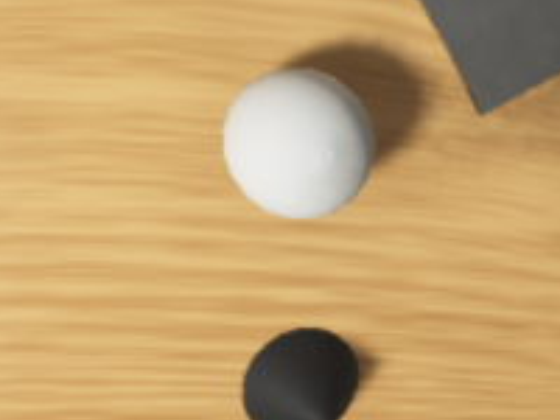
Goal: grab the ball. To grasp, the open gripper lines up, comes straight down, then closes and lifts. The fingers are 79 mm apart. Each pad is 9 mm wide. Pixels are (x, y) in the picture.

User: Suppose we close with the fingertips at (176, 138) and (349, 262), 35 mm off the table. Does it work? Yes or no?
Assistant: No
